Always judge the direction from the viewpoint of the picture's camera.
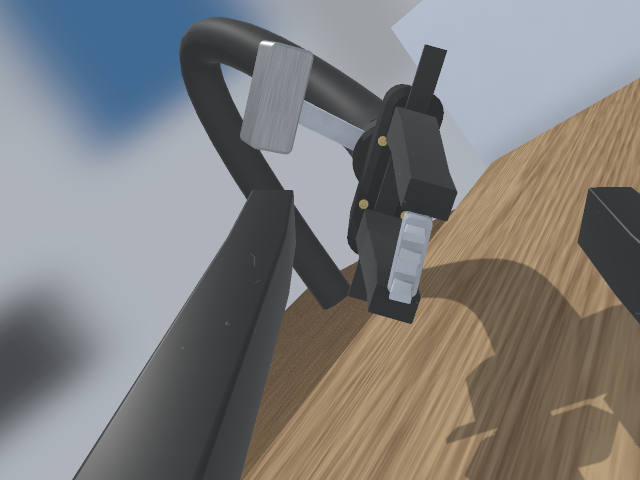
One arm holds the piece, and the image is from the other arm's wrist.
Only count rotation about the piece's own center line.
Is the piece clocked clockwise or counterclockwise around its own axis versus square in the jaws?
counterclockwise
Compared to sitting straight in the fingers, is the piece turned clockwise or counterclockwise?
counterclockwise
